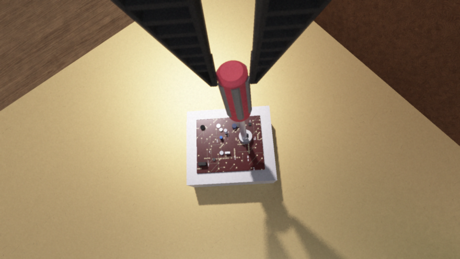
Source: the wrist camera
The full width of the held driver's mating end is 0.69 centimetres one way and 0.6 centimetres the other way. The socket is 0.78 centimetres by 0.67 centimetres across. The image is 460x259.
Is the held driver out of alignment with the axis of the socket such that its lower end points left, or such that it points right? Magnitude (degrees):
3 degrees right

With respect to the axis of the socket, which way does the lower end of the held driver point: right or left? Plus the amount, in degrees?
3 degrees right

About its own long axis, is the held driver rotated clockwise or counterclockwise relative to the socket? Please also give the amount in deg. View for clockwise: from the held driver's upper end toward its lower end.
Can't tell exactly from this view: probably between 26 degrees clockwise and 16 degrees counterclockwise. I'd look again from closer, or from another side.

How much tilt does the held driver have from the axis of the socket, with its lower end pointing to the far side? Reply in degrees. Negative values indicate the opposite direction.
-4

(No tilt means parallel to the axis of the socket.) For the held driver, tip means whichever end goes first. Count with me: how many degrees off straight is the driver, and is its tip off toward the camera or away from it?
4 degrees, toward the camera.

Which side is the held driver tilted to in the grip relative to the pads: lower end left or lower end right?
right

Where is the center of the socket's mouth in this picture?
[245, 135]

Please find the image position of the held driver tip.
[244, 136]

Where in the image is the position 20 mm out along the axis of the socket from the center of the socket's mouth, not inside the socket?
[245, 131]

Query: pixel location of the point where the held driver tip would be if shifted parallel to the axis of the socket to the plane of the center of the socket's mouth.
[244, 136]

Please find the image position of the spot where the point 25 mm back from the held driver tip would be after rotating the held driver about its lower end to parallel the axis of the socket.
[243, 130]

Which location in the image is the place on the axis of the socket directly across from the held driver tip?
[245, 135]
